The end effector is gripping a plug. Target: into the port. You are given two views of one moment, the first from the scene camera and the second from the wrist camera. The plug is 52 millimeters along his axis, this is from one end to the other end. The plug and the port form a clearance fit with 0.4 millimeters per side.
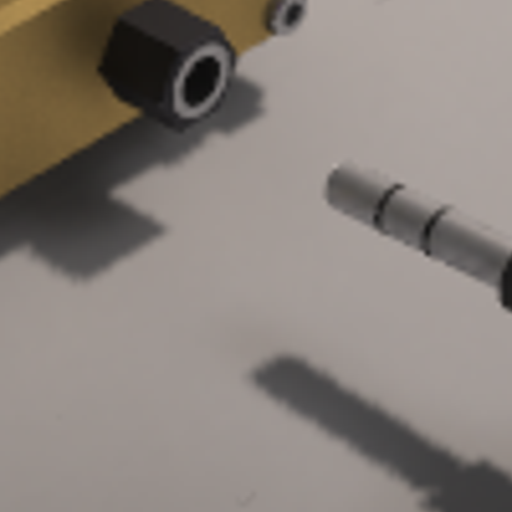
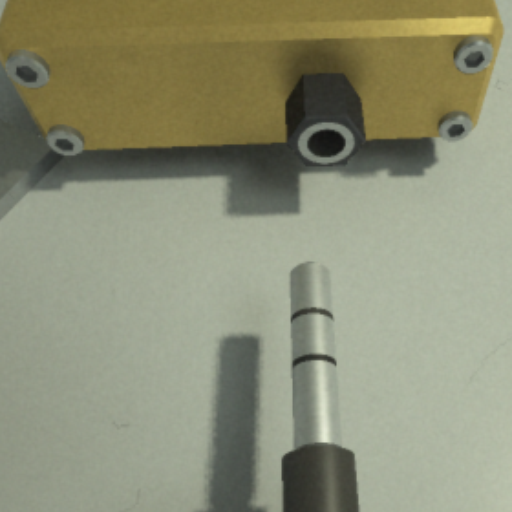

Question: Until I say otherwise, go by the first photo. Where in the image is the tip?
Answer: (337, 181)
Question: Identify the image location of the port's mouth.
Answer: (200, 81)
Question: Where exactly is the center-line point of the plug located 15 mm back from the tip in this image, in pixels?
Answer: (429, 227)
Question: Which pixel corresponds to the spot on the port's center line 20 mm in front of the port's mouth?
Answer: (317, 144)
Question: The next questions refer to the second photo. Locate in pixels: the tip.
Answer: (309, 269)
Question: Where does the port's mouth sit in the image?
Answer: (326, 143)
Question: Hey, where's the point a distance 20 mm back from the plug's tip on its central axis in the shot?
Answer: (315, 386)
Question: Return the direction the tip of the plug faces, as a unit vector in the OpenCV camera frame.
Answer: [-0.06, -0.84, 0.55]
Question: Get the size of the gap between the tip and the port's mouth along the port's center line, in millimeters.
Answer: 27.1
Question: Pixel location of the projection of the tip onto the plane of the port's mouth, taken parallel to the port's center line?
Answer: (304, 144)
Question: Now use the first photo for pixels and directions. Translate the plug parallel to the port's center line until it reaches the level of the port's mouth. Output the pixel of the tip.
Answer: (178, 94)
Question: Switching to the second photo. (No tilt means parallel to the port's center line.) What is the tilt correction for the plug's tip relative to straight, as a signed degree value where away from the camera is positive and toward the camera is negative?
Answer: -3°
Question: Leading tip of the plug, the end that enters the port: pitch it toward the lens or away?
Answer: Toward the lens
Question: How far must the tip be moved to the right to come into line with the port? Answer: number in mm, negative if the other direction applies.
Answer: 4.0
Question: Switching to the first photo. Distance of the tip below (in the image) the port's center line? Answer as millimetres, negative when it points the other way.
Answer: 2.8
